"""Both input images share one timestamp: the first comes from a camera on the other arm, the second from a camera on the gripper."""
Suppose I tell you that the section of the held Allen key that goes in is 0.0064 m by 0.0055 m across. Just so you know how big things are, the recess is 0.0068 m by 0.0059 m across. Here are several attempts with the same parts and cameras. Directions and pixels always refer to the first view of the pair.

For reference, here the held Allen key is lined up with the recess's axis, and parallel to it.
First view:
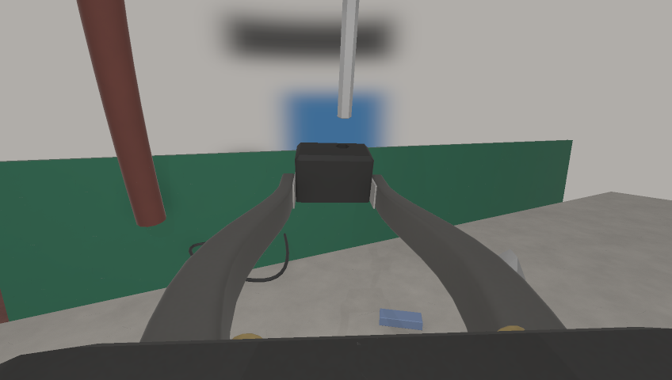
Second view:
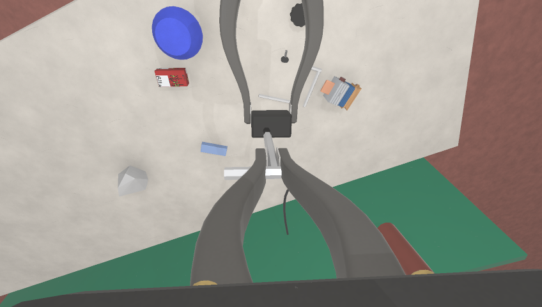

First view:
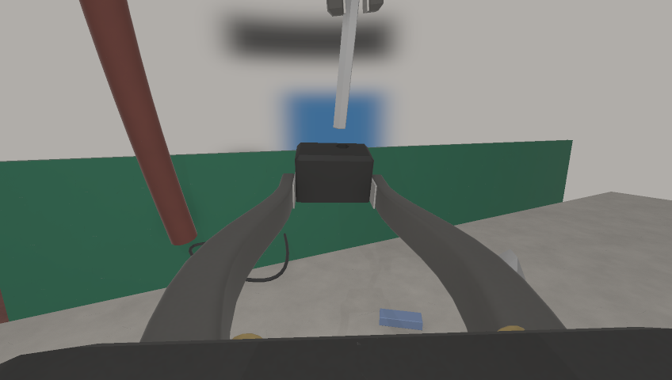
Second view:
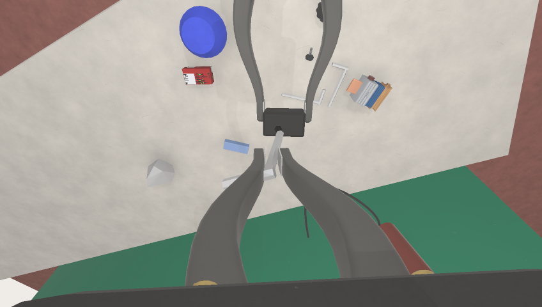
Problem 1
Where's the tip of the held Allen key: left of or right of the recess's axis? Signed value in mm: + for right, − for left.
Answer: -2.0

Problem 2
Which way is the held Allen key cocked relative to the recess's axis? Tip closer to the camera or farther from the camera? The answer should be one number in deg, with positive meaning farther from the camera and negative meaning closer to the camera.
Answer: -2

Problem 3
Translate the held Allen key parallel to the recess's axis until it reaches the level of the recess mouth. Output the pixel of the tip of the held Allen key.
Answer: [338, 145]

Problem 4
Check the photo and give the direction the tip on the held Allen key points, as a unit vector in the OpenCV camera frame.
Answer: [-0.09, 0.90, 0.43]

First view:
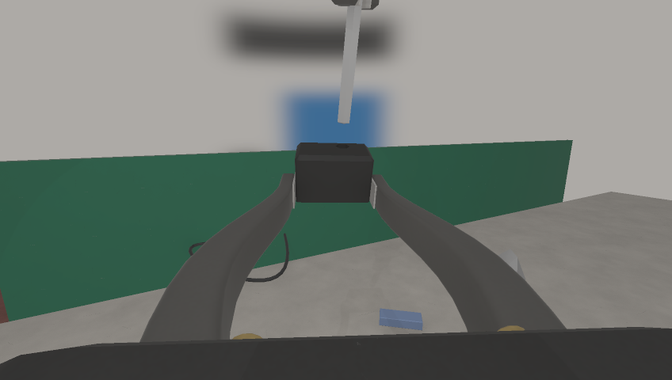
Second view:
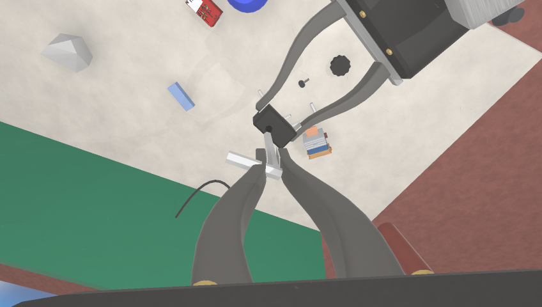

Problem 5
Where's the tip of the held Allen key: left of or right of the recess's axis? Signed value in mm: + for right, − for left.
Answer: -0.2

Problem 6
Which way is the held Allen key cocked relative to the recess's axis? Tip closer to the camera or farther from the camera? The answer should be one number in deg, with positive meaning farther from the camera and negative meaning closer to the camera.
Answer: 0

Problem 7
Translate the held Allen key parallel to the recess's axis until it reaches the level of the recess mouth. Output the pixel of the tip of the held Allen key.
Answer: [342, 144]

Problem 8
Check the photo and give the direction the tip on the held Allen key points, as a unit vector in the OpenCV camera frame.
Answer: [-0.08, 0.89, 0.45]

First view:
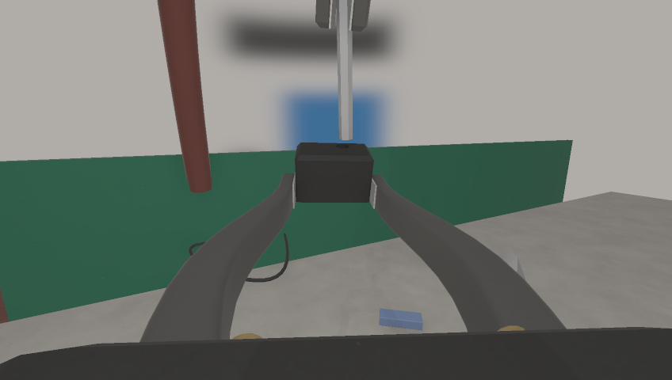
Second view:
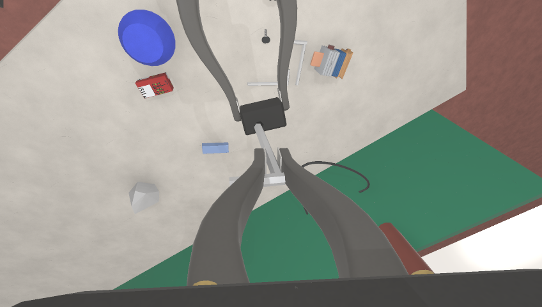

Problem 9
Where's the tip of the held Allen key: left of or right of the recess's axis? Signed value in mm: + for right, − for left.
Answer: 1.4

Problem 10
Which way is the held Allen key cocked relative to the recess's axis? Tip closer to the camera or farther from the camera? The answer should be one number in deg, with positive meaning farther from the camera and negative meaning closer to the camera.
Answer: -6

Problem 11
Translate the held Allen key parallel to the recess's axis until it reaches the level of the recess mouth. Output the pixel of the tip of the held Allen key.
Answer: [345, 146]

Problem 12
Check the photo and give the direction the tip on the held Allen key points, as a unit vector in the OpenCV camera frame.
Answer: [0.03, 0.93, 0.36]

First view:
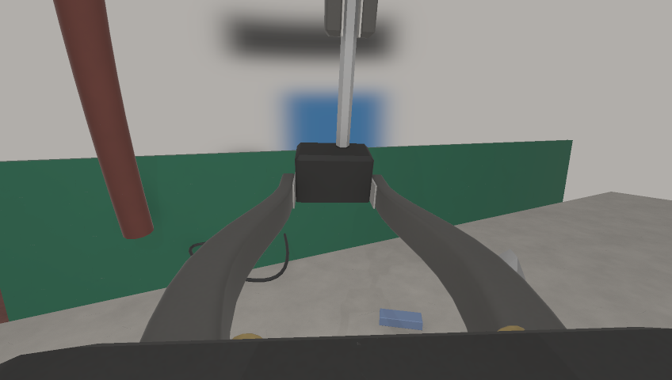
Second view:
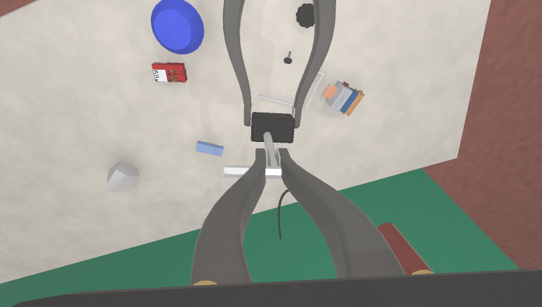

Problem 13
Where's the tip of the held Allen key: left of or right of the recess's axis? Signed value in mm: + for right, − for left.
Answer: 0.0

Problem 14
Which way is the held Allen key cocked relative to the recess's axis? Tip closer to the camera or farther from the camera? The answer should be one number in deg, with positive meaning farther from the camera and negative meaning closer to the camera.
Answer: 0

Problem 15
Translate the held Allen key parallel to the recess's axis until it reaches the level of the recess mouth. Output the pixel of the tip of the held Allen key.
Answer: [342, 146]

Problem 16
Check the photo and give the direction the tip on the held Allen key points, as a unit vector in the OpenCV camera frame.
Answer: [-0.04, 0.89, 0.46]

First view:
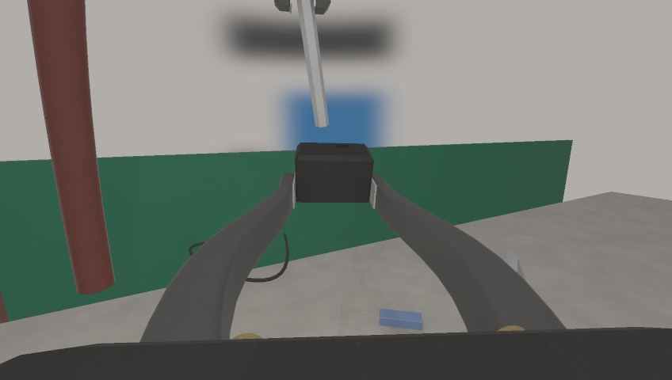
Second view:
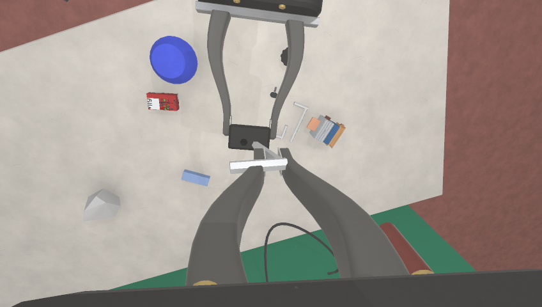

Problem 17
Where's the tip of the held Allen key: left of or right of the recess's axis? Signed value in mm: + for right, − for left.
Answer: -9.8

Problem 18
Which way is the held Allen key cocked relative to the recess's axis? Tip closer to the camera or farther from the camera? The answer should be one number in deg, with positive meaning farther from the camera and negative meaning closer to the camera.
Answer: 0

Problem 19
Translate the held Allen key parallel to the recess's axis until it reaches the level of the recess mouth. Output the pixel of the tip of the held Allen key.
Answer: [322, 145]

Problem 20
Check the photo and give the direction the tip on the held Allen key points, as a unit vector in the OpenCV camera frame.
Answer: [0.12, 0.89, 0.45]
